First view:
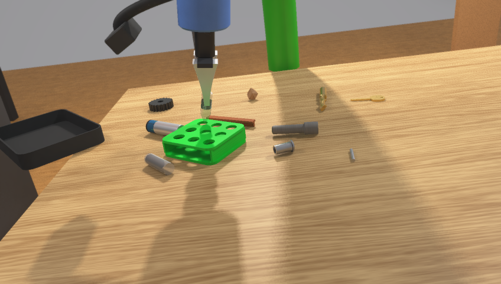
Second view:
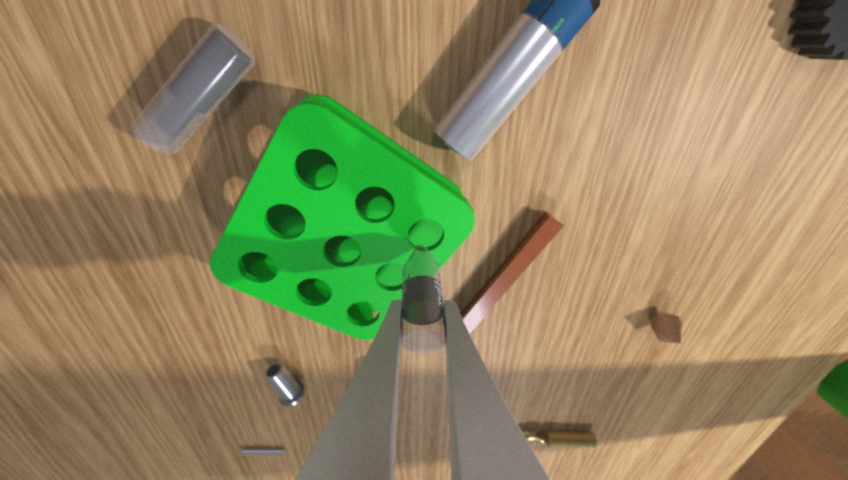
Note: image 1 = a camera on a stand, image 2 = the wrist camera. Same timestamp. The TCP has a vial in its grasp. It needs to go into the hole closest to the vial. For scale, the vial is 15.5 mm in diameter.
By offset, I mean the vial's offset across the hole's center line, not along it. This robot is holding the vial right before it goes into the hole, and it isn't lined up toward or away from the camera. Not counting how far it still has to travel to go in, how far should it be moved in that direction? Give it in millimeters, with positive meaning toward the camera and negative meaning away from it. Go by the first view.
-3 mm
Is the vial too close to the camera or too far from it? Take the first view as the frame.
Too close
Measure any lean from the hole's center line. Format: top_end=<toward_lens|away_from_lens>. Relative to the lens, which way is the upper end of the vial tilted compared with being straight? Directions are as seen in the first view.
top_end=toward_lens
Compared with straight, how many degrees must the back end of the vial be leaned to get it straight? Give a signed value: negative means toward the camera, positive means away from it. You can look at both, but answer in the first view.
+6°
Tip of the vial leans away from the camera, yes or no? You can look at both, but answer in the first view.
Yes
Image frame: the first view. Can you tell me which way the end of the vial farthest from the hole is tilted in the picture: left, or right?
Right
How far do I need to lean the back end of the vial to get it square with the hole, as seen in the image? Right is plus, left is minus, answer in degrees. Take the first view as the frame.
-12°
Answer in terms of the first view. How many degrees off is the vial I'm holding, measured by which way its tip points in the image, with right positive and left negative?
-12°
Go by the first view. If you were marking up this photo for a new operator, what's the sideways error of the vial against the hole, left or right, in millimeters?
Right, 4 mm
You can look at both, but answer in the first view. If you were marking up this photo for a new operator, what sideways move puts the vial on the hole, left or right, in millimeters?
Left, 4 mm
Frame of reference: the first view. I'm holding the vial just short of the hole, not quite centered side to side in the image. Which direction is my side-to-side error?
Rightward.
